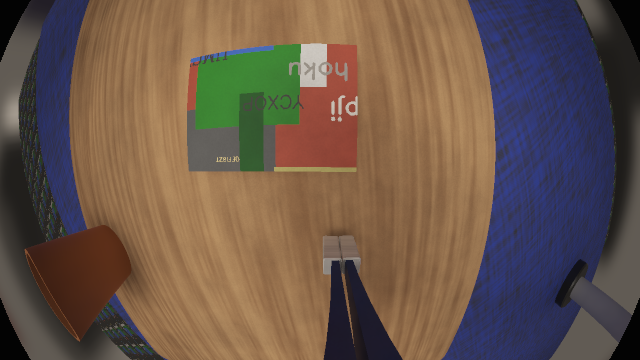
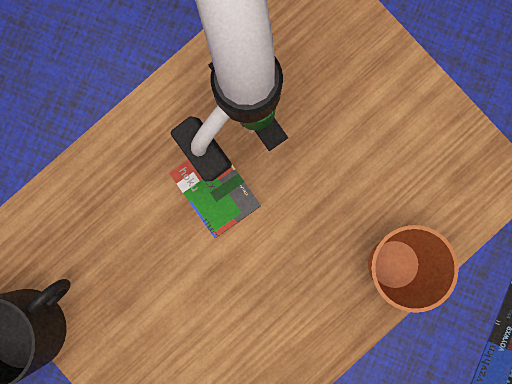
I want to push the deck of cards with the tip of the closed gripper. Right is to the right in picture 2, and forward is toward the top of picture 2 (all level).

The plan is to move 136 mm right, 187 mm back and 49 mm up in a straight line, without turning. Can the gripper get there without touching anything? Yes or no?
No
